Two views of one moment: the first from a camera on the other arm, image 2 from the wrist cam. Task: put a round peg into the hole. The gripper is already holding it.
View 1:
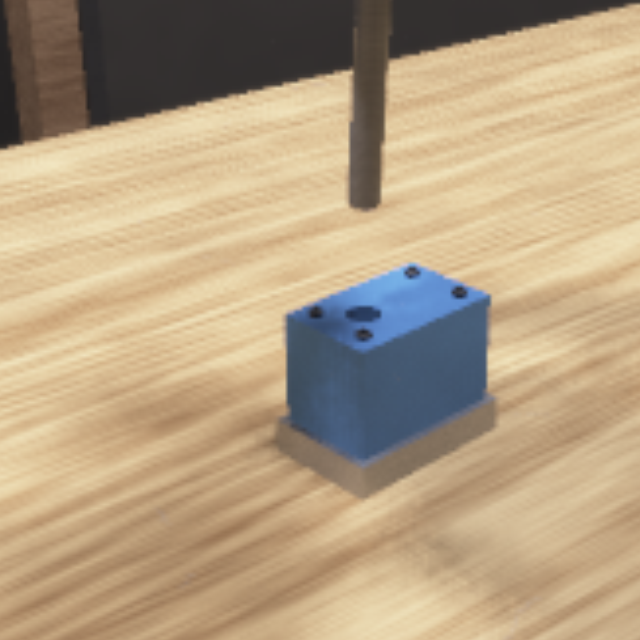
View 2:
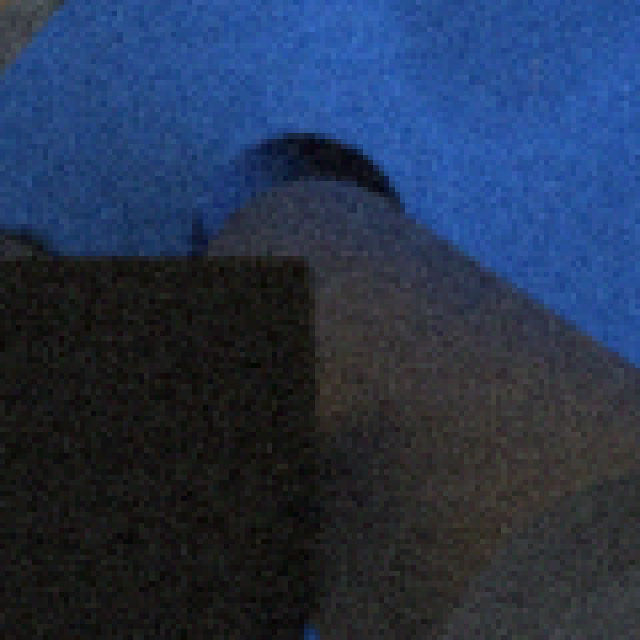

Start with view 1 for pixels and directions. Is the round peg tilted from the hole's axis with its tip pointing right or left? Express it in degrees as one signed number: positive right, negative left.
-3
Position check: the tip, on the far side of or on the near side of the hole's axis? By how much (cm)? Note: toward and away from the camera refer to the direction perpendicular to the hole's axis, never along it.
far side, 0.10 cm
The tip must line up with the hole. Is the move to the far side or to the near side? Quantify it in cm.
near side, 0.10 cm
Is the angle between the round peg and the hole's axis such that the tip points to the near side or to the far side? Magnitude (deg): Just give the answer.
near side, 2°
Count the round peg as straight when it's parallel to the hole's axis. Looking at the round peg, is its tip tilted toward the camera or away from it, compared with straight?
toward
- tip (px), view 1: (363, 206)
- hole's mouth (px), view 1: (363, 314)
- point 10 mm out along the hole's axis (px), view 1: (363, 276)
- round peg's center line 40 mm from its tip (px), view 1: (371, 36)
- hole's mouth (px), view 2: (300, 247)
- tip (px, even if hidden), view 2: (314, 303)
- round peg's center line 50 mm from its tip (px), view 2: (489, 517)
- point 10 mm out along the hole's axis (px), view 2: (305, 275)
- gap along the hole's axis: 2.77 cm
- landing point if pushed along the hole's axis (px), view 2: (297, 221)
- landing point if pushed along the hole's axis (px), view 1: (363, 312)
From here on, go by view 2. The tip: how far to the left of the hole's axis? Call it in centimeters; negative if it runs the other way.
0.01
